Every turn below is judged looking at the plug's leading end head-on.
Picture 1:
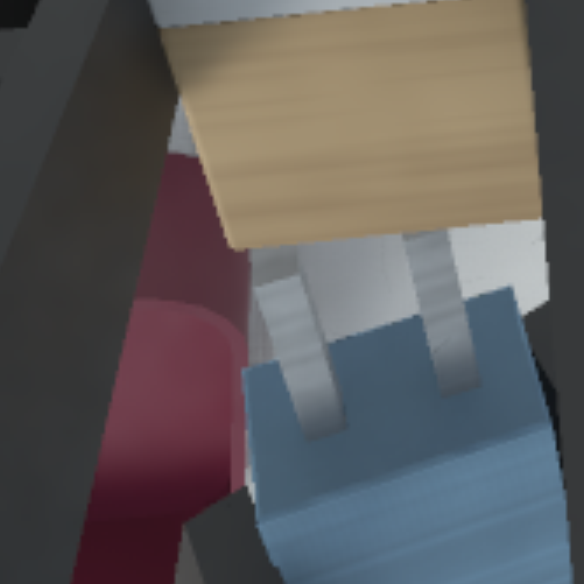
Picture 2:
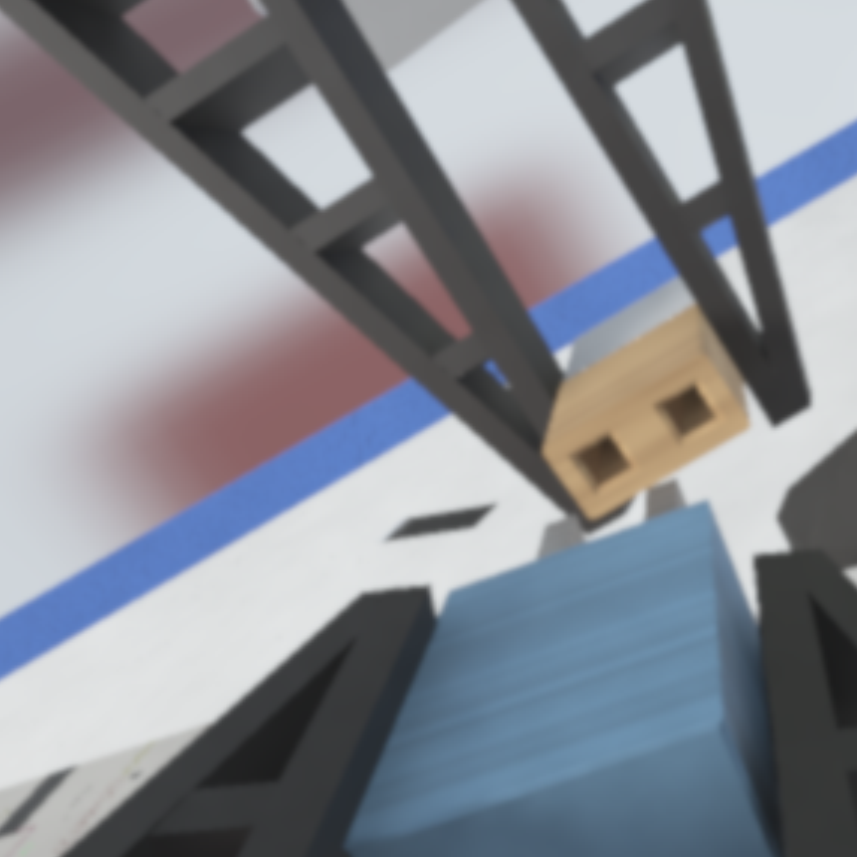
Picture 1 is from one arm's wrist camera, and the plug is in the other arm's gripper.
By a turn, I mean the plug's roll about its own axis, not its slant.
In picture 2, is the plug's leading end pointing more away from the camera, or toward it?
Away
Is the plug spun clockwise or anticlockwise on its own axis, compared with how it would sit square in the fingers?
Clockwise
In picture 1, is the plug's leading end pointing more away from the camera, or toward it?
Toward
